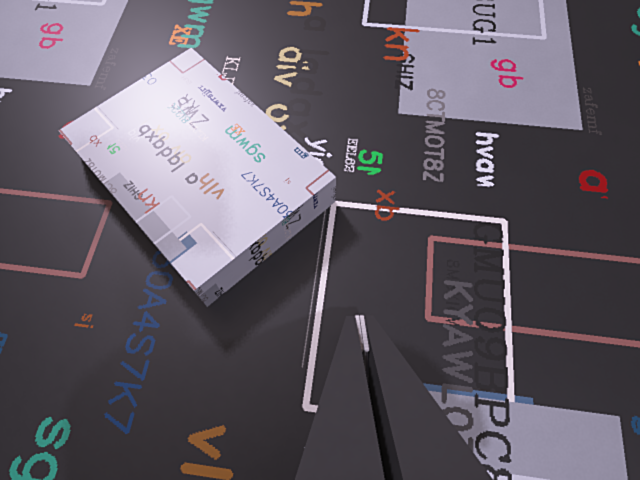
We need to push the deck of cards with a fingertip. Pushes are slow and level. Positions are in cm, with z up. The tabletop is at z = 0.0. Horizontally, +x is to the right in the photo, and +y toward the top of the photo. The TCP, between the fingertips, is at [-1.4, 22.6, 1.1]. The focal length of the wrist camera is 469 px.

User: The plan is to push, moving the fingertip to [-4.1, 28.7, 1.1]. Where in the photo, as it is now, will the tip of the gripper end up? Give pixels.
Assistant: [286, 179]

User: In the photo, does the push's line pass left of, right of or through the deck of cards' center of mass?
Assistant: Right of it

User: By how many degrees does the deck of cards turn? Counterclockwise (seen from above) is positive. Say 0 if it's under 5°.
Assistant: 14
